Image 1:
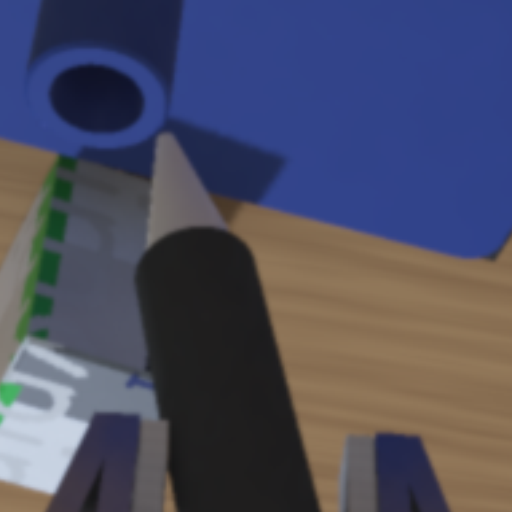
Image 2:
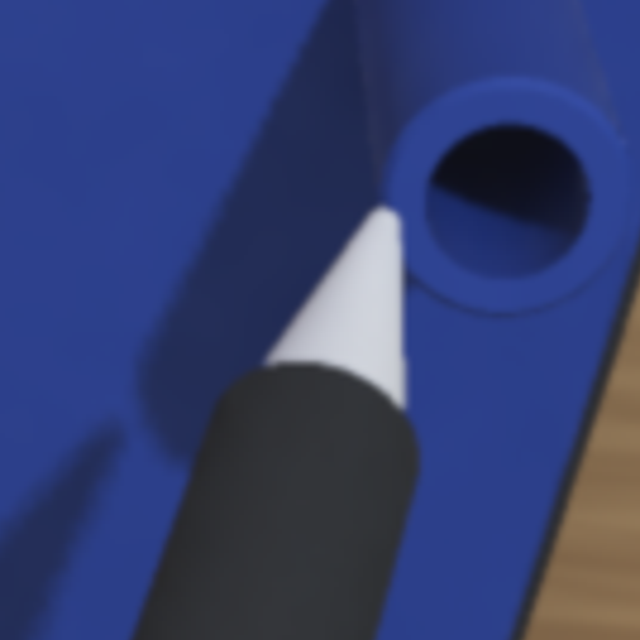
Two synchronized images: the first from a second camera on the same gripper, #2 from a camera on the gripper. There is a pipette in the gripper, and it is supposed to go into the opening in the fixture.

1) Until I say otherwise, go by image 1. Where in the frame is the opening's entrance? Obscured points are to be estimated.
(96, 99)
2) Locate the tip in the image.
(165, 140)
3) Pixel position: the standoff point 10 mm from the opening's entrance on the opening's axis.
(81, 189)
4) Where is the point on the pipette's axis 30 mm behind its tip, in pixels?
(222, 393)
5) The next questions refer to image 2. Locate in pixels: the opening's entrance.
(507, 202)
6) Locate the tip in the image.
(383, 223)
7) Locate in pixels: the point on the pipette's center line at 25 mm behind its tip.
(276, 568)
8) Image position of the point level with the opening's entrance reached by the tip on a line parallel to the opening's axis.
(380, 194)
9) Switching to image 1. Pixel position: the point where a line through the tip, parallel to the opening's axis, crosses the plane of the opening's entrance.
(169, 109)
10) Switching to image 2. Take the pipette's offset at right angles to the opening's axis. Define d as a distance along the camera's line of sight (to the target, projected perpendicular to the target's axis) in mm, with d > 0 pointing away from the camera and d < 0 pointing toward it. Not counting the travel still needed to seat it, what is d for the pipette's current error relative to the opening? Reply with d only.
-1.5
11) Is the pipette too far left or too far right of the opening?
left
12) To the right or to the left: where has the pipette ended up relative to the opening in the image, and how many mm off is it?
To the left, 5.8 mm
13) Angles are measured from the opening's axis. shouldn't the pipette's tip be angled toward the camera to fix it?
no
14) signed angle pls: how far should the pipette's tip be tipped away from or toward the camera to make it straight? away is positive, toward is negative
+9°
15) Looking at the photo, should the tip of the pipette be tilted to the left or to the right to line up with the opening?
To the left.
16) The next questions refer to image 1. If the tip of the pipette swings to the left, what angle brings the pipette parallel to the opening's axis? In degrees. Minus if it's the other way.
-11
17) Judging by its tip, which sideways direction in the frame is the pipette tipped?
Left
